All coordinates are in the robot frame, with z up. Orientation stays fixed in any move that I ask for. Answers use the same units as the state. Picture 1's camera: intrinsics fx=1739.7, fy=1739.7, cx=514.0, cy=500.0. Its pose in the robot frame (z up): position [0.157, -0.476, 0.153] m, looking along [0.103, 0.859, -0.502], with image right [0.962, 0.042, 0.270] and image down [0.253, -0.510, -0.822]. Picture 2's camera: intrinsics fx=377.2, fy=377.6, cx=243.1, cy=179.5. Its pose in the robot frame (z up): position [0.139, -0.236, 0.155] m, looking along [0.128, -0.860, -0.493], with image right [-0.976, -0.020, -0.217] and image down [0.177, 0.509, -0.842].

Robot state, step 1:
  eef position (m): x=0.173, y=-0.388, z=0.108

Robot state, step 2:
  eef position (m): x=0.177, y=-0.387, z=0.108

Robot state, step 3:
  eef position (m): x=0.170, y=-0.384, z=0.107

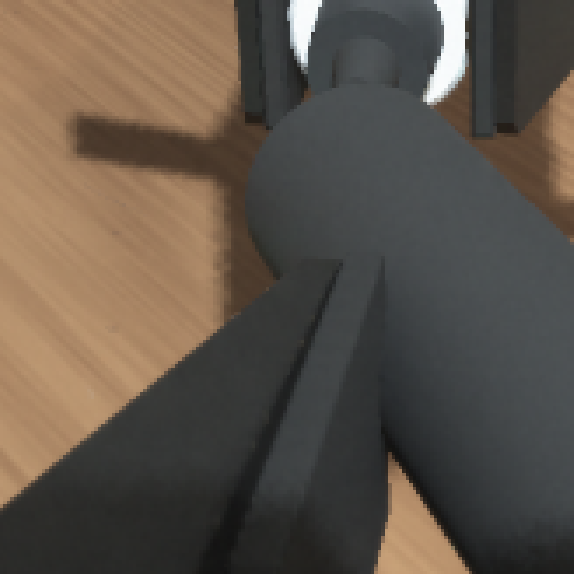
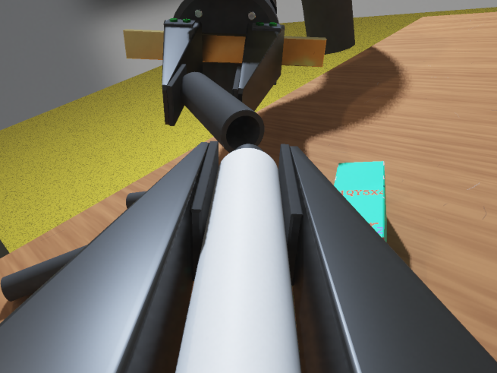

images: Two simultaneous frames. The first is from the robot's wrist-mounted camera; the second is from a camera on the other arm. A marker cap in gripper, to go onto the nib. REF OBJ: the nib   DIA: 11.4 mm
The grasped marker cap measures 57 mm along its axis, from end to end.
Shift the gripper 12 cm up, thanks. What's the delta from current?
x=0.000, y=0.000, z=0.120
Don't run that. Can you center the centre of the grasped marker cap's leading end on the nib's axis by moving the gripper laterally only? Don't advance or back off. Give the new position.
x=0.168, y=-0.384, z=0.107
